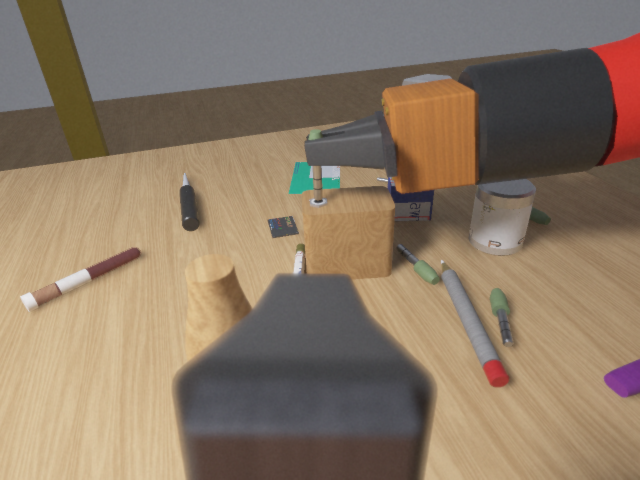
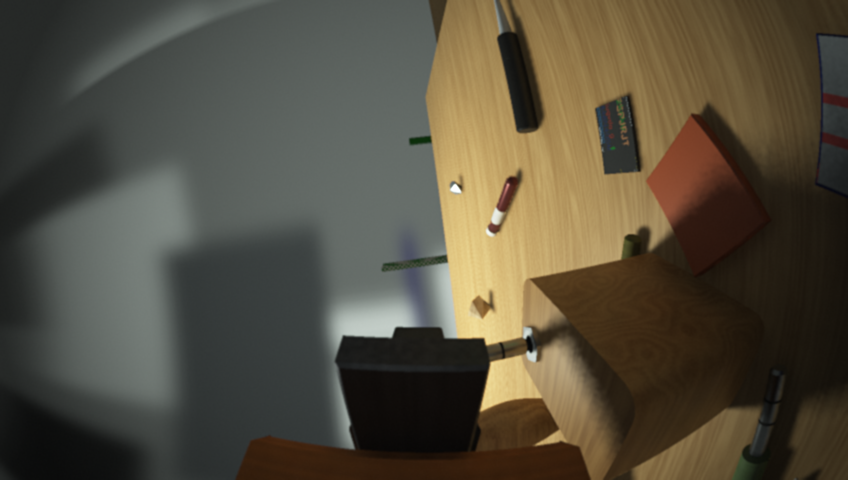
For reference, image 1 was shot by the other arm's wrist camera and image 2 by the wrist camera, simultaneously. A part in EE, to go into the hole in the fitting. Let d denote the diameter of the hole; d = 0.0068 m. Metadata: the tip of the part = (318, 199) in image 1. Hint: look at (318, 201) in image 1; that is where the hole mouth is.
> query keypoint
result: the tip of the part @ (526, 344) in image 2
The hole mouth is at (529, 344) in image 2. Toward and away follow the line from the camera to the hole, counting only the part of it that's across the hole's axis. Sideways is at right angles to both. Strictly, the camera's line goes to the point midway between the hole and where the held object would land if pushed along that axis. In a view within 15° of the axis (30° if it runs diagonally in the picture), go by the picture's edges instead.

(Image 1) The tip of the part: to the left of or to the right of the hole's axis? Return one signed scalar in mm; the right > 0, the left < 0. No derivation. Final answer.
0

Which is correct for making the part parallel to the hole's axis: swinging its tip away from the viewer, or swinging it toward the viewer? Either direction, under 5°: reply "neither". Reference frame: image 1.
neither
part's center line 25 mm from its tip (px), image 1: (317, 167)
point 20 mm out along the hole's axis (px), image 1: (317, 175)
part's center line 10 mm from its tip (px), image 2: (499, 351)
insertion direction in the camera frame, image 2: [0.99, -0.14, 0.07]
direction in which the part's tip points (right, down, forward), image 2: [0.99, -0.15, 0.07]
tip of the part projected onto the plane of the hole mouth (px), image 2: (529, 344)
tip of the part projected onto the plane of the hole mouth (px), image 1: (318, 201)

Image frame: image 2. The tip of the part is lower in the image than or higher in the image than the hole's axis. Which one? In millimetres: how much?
0 mm
